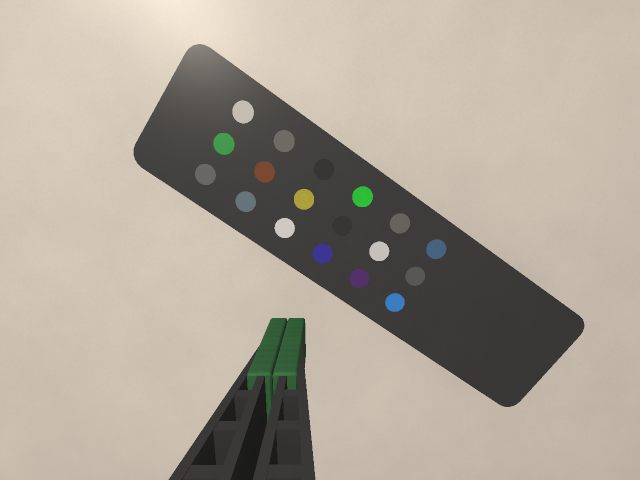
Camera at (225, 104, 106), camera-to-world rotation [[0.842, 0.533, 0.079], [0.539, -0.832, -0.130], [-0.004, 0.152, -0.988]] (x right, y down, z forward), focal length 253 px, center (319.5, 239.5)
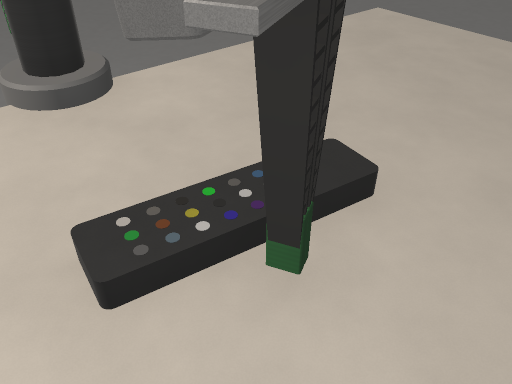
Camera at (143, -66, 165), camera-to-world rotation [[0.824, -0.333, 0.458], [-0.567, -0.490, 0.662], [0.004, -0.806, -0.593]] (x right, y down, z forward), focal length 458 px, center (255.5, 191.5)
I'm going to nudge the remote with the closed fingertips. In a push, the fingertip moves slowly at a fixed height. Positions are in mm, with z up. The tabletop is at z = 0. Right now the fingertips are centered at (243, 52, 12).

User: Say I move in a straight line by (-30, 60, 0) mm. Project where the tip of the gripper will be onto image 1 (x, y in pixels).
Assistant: (305, 163)

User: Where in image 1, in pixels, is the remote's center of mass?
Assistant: (365, 241)

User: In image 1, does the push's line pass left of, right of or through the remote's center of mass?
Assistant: Left of it

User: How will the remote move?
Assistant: It slides, and turns clockwise by about 25° (seen from above).
